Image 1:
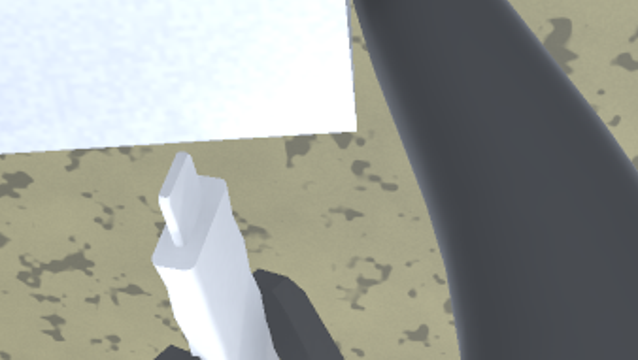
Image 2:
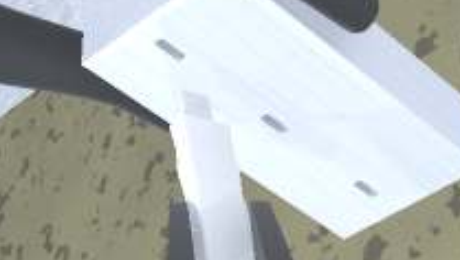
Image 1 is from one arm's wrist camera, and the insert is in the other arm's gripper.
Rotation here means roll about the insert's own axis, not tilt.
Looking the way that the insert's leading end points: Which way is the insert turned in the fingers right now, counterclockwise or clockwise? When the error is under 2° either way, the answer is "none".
clockwise
